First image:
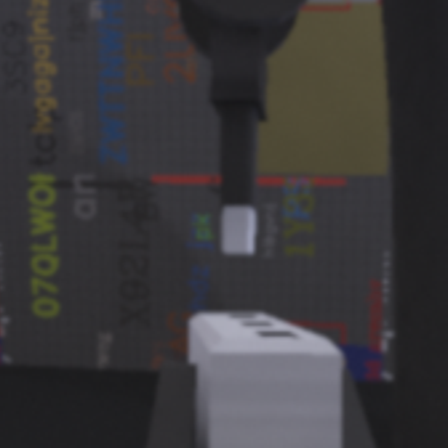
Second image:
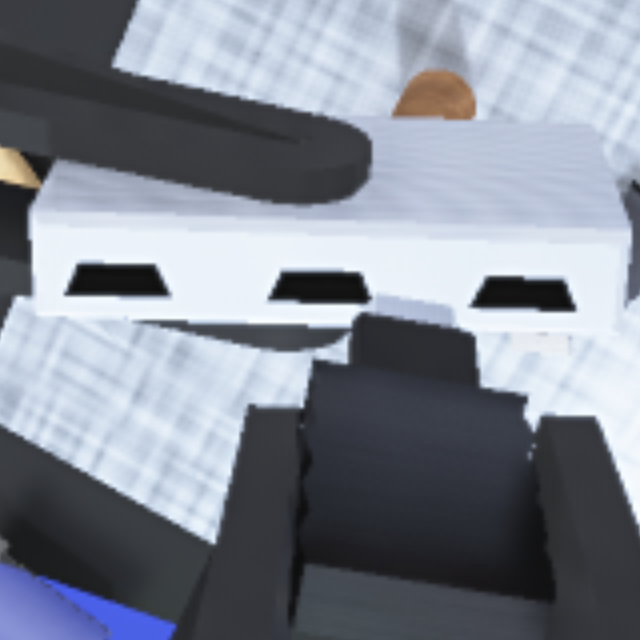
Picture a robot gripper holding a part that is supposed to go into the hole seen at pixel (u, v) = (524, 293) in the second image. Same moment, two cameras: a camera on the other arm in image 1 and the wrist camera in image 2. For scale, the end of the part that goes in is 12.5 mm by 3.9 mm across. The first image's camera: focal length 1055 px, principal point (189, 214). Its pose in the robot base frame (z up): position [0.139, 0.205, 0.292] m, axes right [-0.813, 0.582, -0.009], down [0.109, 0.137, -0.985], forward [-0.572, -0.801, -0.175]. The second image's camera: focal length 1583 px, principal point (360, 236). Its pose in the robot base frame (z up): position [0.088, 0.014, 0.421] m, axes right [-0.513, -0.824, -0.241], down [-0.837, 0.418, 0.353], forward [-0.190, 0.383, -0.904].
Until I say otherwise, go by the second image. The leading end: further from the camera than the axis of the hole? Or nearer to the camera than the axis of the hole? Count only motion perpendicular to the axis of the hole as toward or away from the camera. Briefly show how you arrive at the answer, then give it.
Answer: The second image: leading end at (411, 313), hole at (524, 293)
The first image: leading end at (238, 252), hole at (242, 316)
Let g be the gap along the axis, d the offset away from the second image's camera, and s the offset to the right in the second image
s ≈ -13.5 mm
In the second image it looks -0.1 mm out along the axis: 0.44 g + 0.9 d + 0.07 s = -0.1
In the first image it looks 9.7 mm out along the axis: 1.0 g + 0.01 d + 0.04 s = 9.7
Solving: g = 10.3 mm, d = -4.1 mm
Answer: Nearer
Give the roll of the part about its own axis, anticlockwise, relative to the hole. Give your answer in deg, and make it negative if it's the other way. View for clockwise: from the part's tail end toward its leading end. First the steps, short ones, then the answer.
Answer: Across its leading end, its midline runs from (362, 305) to (459, 321)
Matched to the hole, that would run from (361, 311) to (460, 315)
So it's rolled about 9° clockwise
Answer: -9
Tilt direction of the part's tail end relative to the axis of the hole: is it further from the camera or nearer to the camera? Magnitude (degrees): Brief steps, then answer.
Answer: If it were straight, the part would be seen about 26° from end-on
It's seen about 26° from end-on
Its tail end leans 26 - 26 = 0°
Answer: 0°
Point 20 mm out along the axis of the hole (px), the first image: (243, 195)
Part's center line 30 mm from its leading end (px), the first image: (240, 57)
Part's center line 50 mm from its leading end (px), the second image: (420, 571)
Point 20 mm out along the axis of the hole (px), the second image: (539, 372)
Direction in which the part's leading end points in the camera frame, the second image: [0.01, -0.40, 0.92]
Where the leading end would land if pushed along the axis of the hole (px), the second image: (409, 276)
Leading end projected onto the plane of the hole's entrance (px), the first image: (237, 320)
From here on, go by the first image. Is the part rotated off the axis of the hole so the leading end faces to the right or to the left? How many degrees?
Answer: 0°
